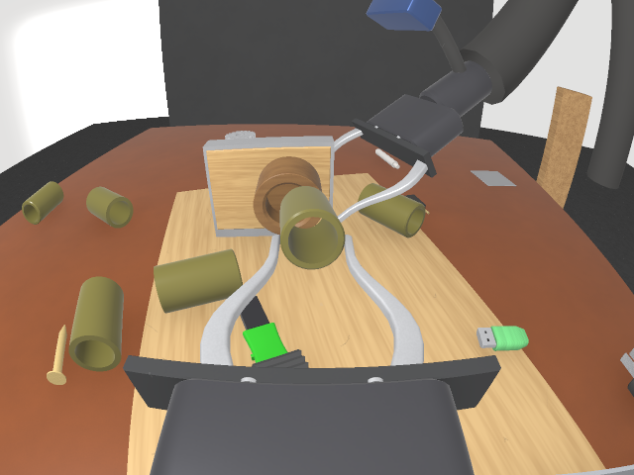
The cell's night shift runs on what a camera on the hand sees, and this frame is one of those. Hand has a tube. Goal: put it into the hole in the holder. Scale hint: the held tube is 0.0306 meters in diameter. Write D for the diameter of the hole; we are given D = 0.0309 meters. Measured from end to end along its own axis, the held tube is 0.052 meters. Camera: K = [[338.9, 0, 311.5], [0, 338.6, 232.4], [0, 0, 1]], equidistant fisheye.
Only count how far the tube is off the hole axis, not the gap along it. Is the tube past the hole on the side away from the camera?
No
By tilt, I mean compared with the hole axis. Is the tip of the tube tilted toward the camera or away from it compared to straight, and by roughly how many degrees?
Away from the camera, 12.6°
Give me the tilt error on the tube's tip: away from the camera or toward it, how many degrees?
Away from the camera, 12.6°
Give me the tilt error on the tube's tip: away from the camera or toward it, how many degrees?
Away from the camera, 12.6°
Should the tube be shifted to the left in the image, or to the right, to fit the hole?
It should be shifted to the left.
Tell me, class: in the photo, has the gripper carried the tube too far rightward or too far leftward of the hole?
It has carried it too far rightward.
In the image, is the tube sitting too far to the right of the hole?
Yes
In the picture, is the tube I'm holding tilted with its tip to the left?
Yes
